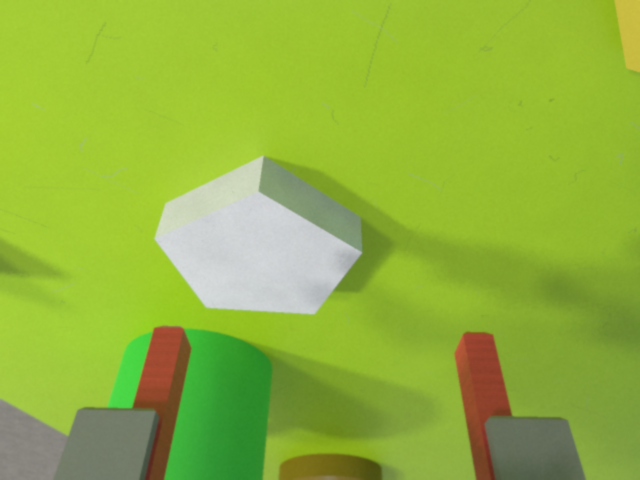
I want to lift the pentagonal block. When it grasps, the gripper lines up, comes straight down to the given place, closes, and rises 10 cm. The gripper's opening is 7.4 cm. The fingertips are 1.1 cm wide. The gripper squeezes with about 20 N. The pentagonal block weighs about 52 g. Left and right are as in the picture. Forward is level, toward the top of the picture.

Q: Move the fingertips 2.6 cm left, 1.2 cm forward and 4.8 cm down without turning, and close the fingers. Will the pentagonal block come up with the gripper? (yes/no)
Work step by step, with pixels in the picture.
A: Open fingertips: (128, 179) and (358, 183)
Their height above the table: 1.0 cm
Way in: clear.
The fingers overlap it by 0.7 cm from their tips.
They meet a corner or a slope.
That's too steep for friction to hold.
Answer: no
